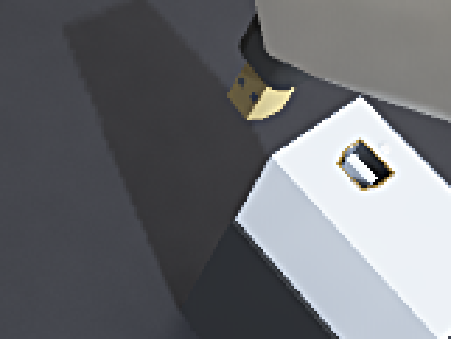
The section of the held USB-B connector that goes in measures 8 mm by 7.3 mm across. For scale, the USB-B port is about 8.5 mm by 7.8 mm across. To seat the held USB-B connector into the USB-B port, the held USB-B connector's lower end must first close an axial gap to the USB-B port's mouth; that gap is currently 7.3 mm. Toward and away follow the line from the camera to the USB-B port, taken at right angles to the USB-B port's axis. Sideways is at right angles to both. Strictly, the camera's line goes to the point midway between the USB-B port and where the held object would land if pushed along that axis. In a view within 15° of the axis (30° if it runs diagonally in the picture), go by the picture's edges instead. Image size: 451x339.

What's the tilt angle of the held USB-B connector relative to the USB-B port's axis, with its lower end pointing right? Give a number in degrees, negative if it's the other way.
-3

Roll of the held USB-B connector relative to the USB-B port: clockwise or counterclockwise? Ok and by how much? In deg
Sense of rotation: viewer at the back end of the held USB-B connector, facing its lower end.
Clockwise, 3 degrees

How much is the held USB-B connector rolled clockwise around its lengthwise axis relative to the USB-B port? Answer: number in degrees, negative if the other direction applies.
3

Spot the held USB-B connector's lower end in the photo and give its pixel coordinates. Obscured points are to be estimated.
(251, 100)

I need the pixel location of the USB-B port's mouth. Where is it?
(363, 166)

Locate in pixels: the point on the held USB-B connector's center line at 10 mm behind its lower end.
(272, 66)

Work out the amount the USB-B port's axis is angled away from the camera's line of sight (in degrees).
41 degrees

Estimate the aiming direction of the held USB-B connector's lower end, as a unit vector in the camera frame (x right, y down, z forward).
[-0.41, 0.63, 0.66]

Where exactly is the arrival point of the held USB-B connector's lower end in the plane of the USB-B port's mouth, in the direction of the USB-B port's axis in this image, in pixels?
(239, 124)

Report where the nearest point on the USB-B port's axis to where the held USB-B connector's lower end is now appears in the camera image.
(379, 144)

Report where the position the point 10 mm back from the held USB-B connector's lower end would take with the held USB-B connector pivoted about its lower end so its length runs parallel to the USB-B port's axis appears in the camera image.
(269, 65)

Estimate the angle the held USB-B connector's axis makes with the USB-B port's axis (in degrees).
3 degrees
